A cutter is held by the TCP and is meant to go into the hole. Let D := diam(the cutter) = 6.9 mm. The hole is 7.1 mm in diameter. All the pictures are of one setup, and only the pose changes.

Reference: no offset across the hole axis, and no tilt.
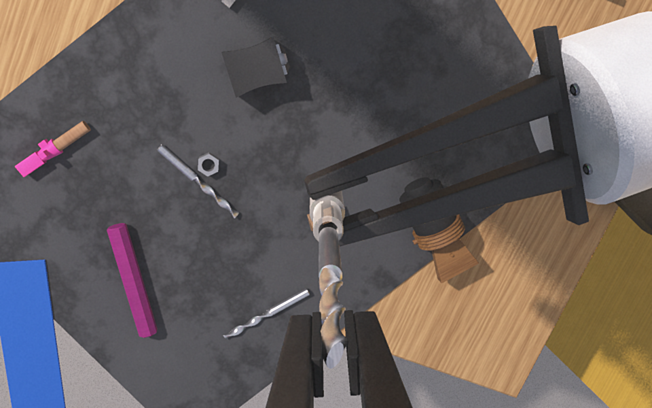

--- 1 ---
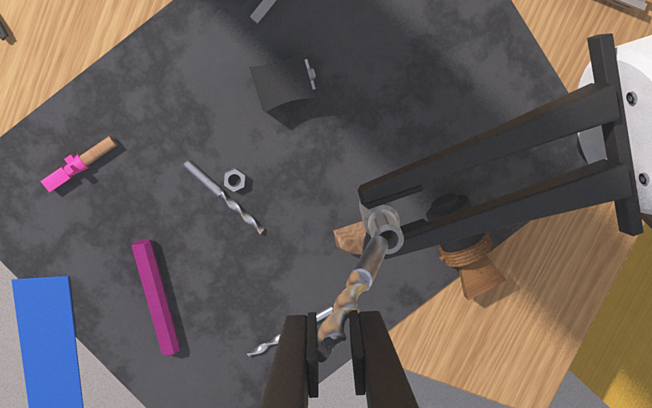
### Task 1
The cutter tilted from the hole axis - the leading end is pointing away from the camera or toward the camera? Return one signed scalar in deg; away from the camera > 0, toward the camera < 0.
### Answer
5
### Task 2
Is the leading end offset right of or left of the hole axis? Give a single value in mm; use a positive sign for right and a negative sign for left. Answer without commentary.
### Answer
-3.8
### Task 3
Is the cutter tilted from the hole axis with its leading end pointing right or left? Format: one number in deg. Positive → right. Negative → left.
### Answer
13
